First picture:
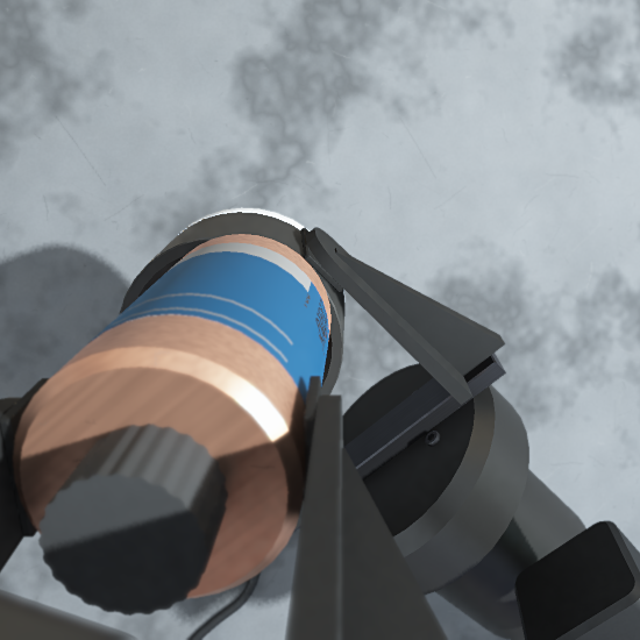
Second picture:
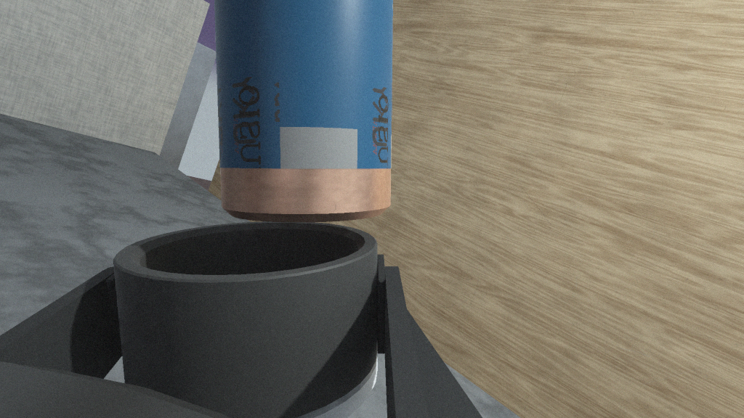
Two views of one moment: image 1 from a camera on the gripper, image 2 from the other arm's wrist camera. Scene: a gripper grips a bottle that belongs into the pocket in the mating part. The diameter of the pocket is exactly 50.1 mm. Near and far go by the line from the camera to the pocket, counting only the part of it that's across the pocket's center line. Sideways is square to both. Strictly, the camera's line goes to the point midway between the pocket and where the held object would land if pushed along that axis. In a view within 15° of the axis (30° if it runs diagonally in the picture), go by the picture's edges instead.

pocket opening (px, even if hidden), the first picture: (230, 346)
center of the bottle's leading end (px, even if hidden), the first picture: (247, 314)
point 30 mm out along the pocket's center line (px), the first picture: (206, 401)
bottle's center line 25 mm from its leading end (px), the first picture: (227, 353)
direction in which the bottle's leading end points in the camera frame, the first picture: [0.03, -0.31, 0.95]
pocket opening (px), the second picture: (256, 241)
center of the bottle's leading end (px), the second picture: (308, 212)
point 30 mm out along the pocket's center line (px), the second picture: (250, 116)
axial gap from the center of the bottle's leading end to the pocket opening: 6.7 mm
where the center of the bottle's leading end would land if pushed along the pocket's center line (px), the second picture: (309, 238)
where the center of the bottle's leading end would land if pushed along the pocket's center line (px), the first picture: (251, 305)
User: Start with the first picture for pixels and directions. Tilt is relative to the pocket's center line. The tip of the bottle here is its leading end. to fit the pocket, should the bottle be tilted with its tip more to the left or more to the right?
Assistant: left
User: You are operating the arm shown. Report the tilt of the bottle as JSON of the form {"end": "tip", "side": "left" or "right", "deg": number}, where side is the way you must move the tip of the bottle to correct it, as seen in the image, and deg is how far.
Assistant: {"end": "tip", "side": "left", "deg": 2}
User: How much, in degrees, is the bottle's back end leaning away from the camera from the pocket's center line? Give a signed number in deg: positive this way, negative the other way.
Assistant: -1
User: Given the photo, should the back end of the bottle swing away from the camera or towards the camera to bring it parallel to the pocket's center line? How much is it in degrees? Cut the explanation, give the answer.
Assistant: 1 degree away
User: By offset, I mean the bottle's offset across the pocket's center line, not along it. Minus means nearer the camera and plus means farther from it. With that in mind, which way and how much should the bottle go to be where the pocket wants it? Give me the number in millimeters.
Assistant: +13.1 mm
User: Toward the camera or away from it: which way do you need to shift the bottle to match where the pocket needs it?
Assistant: Away
